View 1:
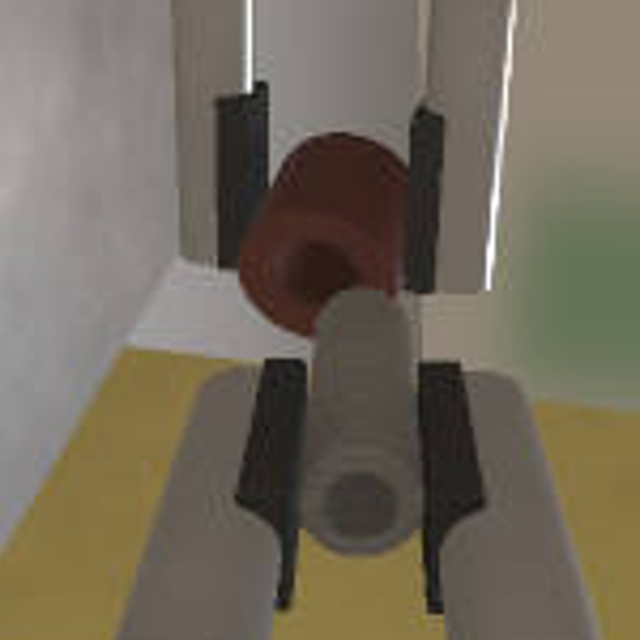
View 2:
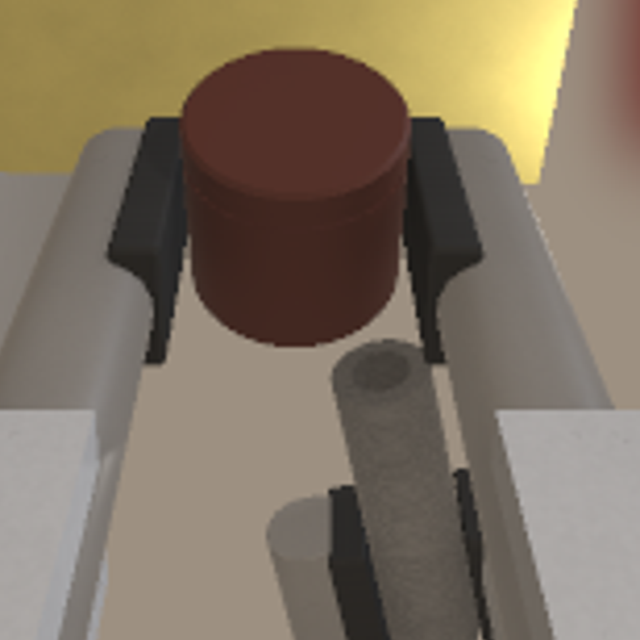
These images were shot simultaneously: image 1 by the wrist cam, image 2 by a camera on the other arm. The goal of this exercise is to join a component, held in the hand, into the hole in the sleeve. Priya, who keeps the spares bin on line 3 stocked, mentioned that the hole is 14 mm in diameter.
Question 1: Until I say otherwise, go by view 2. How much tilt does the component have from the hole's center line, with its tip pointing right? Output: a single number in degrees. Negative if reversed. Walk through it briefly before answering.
Tip at (380, 371)
30 mm back along its center line: (417, 544)
If it were straight, that would be at (371, 494)
The difference has a component of 45.1 px right
At about 6.75 px/mm, that's 45.1 / 6.75 = 6.7 mm
Its tail end leans asin(6.7 / 30) = 13° that way, so its tip points left
So: -13

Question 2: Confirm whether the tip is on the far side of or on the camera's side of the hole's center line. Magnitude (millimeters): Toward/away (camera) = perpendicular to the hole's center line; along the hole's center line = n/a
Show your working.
View 2: tip at (380, 371), hole at (295, 261)
View 1: tip at (362, 331), hole at (315, 279)
Let g be the gap along the axis, d the offset away from view 2's camera, and s the offset to the right in view 2
s ≈ 11.9 mm
In view 2 it looks 14.5 mm out along the axis: 0.67 g - 0.74 d + 0.05 s = 14.5
In view 1 it looks 4.5 mm out along the axis: 0.65 g + 0.69 d - 0.3 s = 4.5
Solving: g = 16.5 mm, d = -3.8 mm
So: 3.8 mm to the camera's side

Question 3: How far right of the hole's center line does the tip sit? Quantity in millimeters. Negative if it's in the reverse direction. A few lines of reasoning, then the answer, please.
Tip at (380, 371), hole at (295, 261)
Gap along the axis ≈ 16.4 mm
Pushed straight in, it lands at (386, 289)
Its miss has a component of 92.4 px right
Scale that way ≈ 7.77 px/mm
Offset = 92.4 / 7.77 = 11.9 mm
So: 11.9

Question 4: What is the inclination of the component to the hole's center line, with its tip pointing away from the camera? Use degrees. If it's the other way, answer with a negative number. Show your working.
Tip at (380, 371)
30 mm back along its center line: (417, 544)
If it were straight, that would be at (371, 494)
The difference has a component of 53.9 px towards the camera
At about 6.51 px/mm, that's 53.9 / 6.51 = 8.3 mm
Its tail end leans asin(8.3 / 30) = 16° that way, so its tip points away from the camera
So: 16
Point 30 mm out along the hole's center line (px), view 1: (263, 407)
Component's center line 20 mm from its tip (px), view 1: (361, 394)
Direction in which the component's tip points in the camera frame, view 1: [0.02, -0.34, 0.94]
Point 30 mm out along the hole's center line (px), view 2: (295, 402)
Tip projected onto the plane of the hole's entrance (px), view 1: (384, 264)

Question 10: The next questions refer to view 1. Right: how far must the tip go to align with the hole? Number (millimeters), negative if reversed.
-9.7

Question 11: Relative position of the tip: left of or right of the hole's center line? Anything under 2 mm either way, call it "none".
Right
